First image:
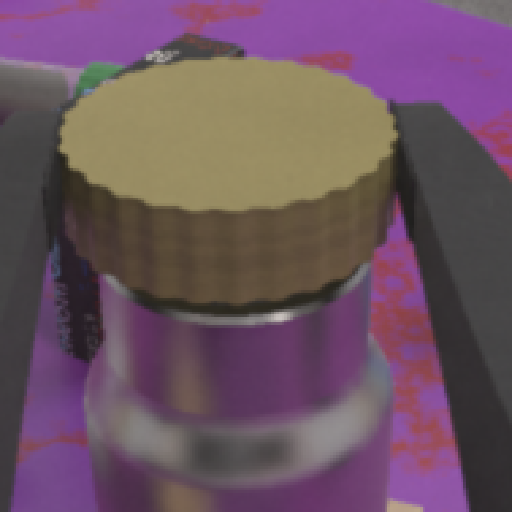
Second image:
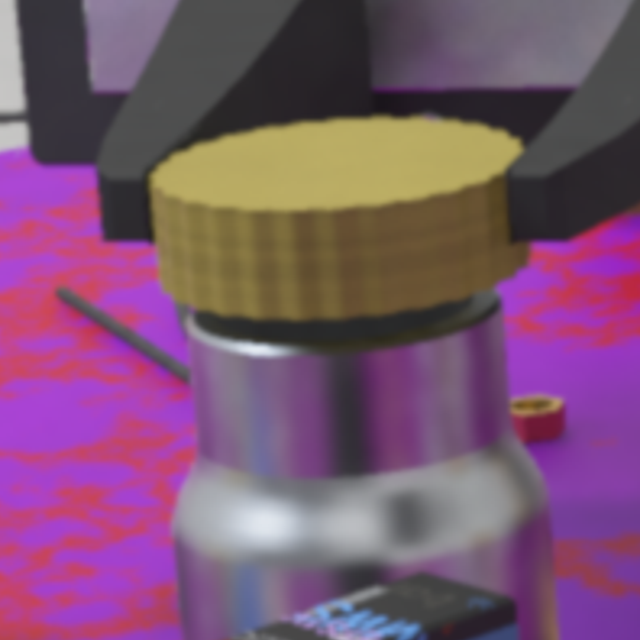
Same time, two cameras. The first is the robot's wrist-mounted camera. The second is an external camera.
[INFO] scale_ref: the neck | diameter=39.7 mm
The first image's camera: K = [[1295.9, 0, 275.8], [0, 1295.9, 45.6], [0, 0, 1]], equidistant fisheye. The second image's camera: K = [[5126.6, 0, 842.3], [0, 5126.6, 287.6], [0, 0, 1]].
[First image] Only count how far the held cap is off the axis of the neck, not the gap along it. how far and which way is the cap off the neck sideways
0.7 mm left
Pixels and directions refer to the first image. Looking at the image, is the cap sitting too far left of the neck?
Yes
